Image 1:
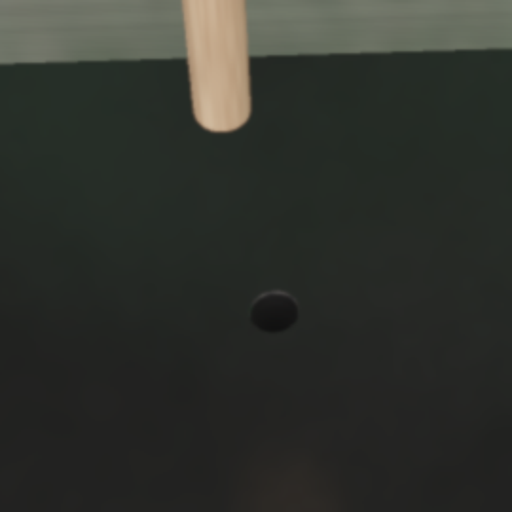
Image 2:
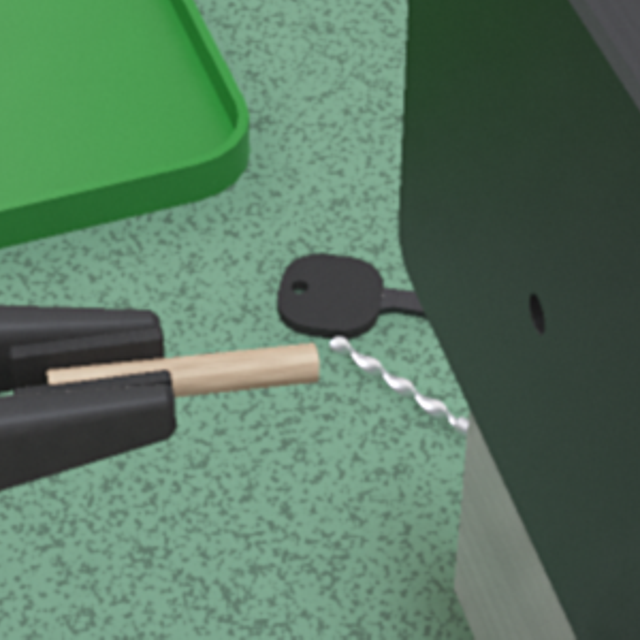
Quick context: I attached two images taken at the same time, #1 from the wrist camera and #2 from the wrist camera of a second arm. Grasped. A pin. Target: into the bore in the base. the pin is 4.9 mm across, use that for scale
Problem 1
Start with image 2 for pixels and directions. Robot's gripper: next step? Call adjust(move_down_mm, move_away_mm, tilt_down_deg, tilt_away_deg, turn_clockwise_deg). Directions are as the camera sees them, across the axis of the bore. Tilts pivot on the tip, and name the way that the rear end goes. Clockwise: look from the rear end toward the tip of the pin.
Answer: adjust(-0.1, 2.6, 6, 0, 0)
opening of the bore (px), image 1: (274, 311)
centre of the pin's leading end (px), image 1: (222, 108)
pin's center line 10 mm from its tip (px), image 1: (215, 15)
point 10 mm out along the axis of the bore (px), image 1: (265, 251)
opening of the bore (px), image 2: (536, 313)
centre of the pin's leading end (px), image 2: (314, 363)
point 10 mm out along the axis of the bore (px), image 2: (464, 329)
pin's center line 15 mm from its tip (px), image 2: (196, 375)
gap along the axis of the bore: 3.06 cm
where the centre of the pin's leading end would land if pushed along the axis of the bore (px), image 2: (543, 313)
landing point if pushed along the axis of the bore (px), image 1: (257, 325)
